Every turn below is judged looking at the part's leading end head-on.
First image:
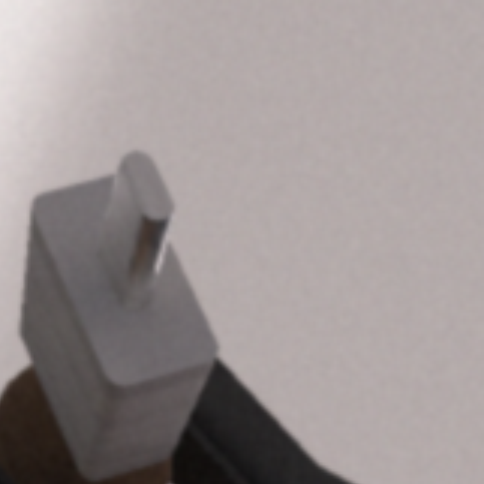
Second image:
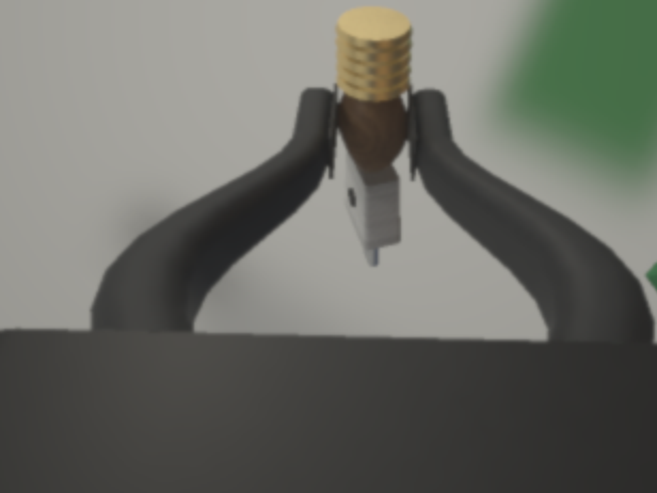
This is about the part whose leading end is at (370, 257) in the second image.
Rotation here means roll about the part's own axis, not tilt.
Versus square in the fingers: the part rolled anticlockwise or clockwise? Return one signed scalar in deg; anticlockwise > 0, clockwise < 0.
-18
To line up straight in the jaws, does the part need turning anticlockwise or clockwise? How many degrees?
18° anticlockwise
